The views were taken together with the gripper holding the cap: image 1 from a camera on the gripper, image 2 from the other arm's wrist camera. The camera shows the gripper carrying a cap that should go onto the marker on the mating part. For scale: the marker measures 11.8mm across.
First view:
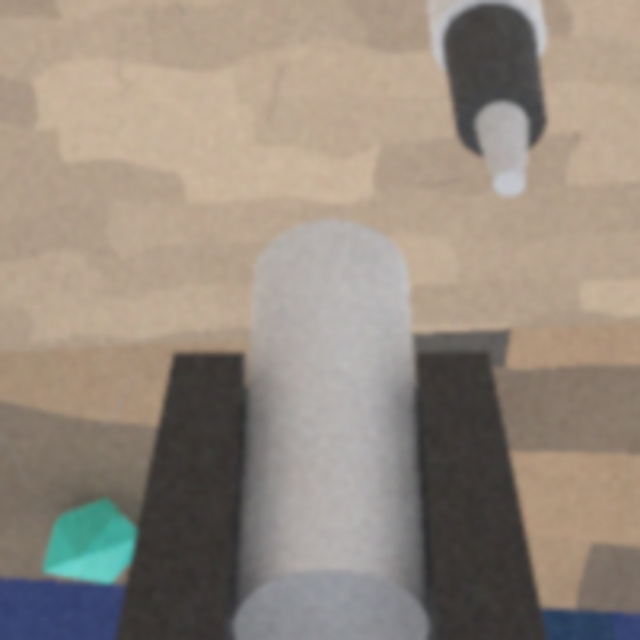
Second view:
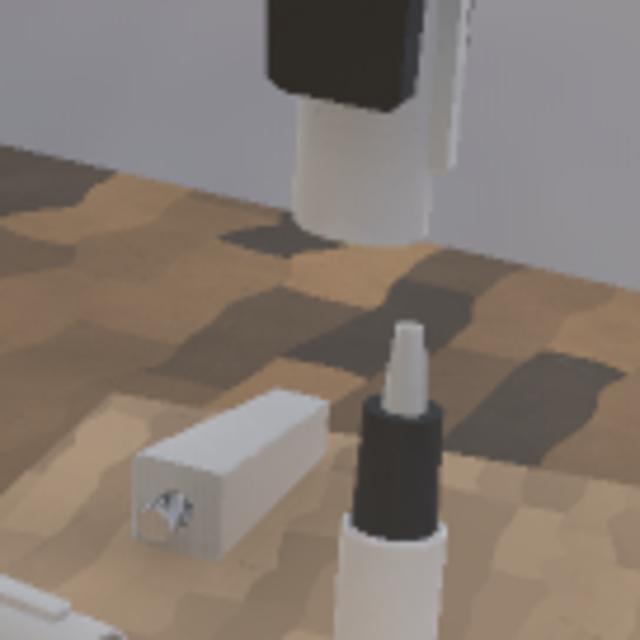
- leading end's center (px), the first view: (331, 276)
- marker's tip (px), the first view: (509, 183)
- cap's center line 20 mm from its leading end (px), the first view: (331, 426)
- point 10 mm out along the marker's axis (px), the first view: (518, 243)
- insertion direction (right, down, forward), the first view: [0.00, -0.61, 0.79]
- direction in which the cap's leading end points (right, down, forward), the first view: [0.00, -0.61, 0.79]
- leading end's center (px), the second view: (360, 227)
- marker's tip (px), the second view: (410, 326)
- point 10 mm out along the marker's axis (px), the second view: (416, 251)
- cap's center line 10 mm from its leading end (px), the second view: (366, 141)
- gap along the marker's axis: 17.3 mm
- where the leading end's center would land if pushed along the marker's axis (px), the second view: (351, 368)
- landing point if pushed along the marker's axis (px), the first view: (331, 170)
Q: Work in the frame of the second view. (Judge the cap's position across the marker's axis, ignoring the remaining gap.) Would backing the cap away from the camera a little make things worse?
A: No
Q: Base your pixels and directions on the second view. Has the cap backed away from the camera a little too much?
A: No
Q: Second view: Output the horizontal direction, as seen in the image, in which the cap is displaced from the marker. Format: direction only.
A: left
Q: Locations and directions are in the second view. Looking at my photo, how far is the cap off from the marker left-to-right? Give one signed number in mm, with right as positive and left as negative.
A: -6.8 mm
